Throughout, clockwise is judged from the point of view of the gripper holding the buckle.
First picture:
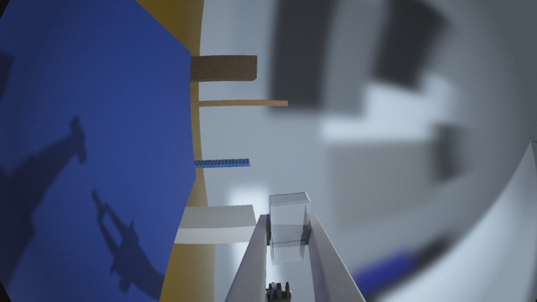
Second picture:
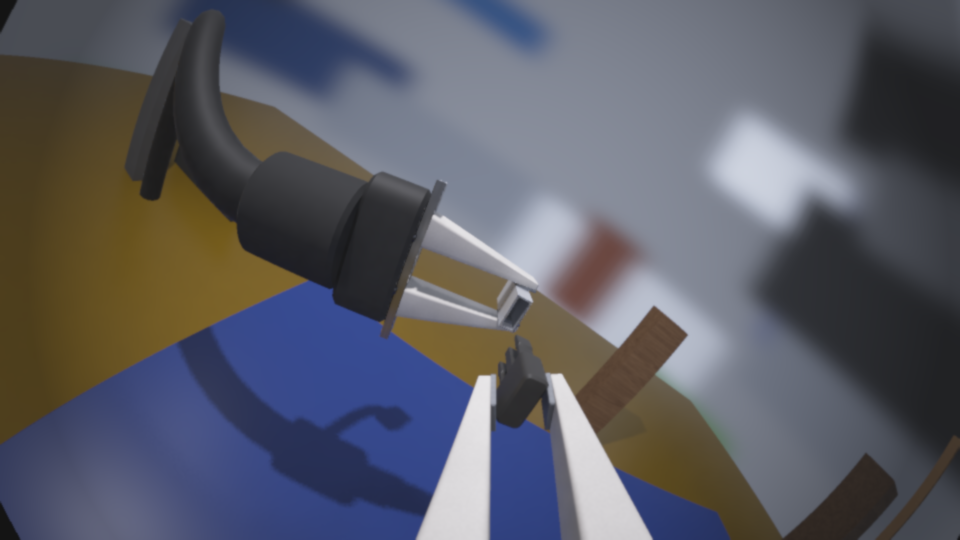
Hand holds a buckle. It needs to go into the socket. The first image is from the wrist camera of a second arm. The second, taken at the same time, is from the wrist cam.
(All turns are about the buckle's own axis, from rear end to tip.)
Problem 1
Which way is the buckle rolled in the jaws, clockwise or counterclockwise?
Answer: clockwise
